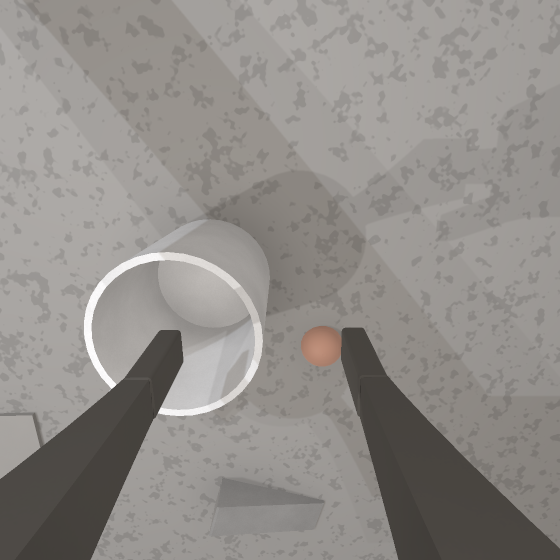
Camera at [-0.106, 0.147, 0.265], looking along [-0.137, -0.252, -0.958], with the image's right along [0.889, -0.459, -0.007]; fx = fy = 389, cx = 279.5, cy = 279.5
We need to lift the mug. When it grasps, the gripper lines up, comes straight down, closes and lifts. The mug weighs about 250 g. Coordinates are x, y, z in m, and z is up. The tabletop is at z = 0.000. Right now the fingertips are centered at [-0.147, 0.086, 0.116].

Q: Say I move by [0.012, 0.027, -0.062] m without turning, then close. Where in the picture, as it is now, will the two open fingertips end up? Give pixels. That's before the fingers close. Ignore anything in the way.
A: [203, 246] and [324, 244]

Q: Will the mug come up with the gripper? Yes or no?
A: No

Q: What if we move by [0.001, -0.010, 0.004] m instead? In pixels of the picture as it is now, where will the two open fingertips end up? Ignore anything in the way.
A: [194, 369] and [354, 367]

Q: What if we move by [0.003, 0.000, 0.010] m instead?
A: [181, 355] and [350, 353]

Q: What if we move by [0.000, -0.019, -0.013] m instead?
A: [210, 366] and [354, 365]

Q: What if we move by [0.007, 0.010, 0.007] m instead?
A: [179, 326] and [347, 324]

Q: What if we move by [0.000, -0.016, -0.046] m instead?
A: [219, 332] and [341, 330]

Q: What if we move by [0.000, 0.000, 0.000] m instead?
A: [183, 345] and [342, 343]

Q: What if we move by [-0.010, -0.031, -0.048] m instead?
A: [217, 359] and [336, 357]

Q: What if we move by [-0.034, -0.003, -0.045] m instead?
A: [152, 339] and [274, 338]
